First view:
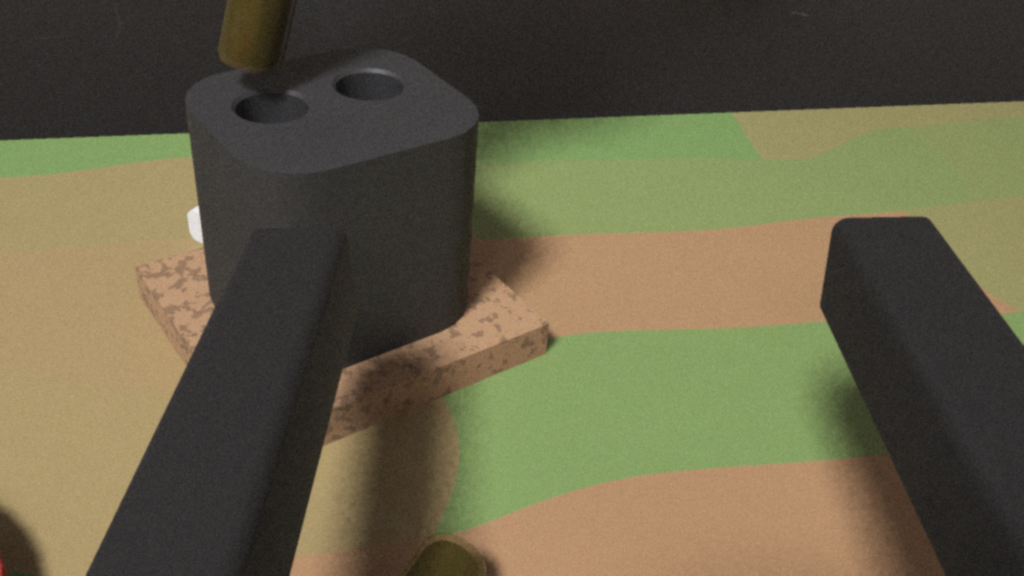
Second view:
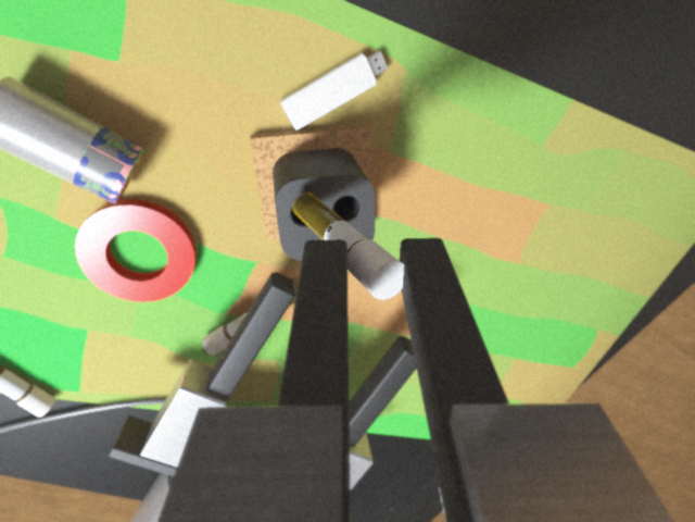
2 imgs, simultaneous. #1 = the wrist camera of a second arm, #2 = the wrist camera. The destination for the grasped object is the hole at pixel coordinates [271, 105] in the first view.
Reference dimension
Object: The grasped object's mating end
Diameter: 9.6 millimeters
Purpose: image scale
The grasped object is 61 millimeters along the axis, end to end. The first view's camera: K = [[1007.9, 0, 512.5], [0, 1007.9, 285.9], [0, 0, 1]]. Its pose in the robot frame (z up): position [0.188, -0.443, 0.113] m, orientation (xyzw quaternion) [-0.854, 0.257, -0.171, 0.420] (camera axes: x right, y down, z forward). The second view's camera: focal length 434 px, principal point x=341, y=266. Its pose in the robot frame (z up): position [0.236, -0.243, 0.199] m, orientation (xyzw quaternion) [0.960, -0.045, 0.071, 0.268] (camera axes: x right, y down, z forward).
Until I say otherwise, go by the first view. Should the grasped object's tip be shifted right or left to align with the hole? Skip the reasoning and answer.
Right

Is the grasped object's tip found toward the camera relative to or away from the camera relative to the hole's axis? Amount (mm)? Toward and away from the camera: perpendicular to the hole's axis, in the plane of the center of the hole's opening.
6 mm away

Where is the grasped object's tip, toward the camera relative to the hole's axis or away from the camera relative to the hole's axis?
Away

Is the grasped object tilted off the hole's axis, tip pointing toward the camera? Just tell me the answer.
Yes

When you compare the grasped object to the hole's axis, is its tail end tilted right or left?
Right

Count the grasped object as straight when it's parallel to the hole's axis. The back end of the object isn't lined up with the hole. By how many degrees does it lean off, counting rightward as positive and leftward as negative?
+16°
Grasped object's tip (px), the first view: x=249, y=64
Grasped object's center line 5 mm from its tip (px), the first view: x=255, y=32
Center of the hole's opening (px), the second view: x=305, y=213
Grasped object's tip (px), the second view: x=303, y=203
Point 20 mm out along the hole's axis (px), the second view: x=310, y=236
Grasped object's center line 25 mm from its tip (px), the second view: x=331, y=228
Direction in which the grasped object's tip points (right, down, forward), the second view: [-0.44, -0.45, 0.78]
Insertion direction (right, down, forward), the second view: [-0.16, -0.51, 0.85]
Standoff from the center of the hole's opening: 4 mm
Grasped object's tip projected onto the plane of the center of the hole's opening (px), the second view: x=302, y=198
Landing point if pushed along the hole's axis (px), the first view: x=251, y=89
